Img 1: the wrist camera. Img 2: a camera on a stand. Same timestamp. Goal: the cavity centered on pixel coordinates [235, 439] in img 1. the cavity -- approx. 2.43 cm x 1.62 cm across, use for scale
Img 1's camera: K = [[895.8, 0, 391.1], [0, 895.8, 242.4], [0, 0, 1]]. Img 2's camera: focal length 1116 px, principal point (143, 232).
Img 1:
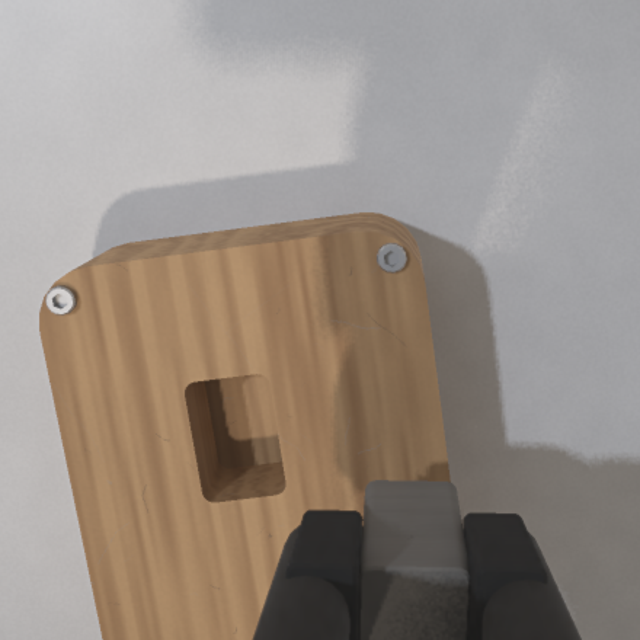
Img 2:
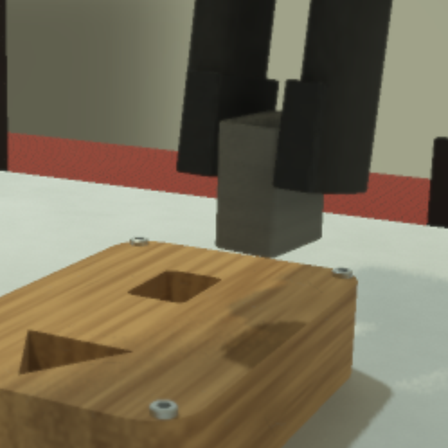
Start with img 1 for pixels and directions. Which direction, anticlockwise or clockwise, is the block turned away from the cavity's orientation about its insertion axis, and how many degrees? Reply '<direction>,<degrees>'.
clockwise,9

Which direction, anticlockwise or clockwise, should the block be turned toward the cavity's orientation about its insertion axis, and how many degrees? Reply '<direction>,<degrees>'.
anticlockwise,9

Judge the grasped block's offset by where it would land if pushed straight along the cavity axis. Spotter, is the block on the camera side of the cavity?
No

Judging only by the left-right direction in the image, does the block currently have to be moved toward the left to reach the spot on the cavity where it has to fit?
Yes

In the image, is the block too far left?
No

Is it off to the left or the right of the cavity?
right
